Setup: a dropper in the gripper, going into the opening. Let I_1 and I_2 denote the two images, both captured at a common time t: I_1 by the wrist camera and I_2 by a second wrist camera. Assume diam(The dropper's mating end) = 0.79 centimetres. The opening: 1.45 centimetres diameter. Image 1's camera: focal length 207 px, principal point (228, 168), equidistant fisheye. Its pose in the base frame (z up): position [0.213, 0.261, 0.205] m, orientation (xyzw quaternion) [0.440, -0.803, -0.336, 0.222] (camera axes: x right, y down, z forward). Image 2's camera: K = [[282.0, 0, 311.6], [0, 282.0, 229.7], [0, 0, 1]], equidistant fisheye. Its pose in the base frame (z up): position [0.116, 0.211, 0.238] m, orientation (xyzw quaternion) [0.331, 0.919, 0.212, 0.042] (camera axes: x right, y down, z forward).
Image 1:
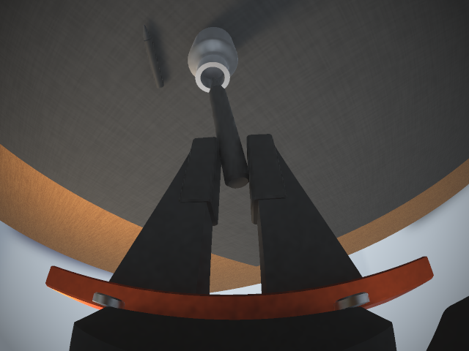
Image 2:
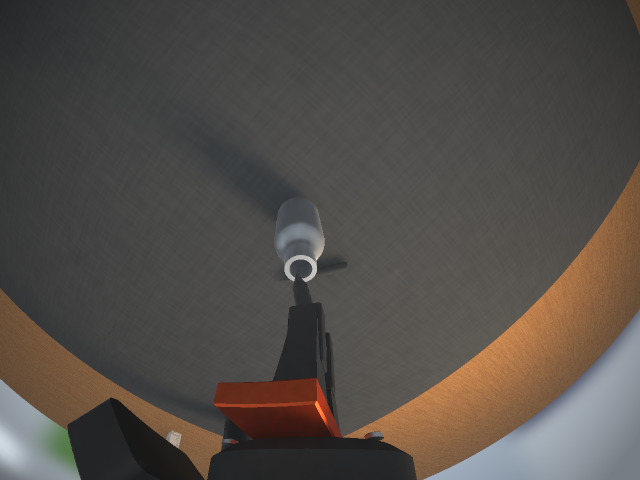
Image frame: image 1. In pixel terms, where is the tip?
(213, 78)
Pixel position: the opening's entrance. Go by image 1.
(212, 77)
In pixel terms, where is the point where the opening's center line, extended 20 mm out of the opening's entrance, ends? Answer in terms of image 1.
(212, 92)
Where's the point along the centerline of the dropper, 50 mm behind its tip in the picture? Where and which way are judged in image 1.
(228, 141)
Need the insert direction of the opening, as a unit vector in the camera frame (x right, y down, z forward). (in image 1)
[-0.06, -0.74, 0.68]
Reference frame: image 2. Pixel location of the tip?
(297, 274)
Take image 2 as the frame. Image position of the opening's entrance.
(300, 269)
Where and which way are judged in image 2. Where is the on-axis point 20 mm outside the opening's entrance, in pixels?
(301, 288)
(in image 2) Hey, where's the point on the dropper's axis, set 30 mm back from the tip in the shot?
(303, 300)
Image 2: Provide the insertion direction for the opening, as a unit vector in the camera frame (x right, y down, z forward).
[-0.06, -0.42, 0.91]
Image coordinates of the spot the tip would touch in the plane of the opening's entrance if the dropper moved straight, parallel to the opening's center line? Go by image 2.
(296, 268)
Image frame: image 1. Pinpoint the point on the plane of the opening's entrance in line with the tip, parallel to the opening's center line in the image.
(213, 74)
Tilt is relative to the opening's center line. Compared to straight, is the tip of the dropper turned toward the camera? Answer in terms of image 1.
Yes
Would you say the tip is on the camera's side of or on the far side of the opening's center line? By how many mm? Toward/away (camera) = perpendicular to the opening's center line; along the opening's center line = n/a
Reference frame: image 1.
camera's side, 2.4 mm
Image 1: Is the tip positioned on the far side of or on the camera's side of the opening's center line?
camera's side
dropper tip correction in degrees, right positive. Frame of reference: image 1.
6
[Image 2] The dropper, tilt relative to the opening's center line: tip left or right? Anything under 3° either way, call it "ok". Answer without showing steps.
left
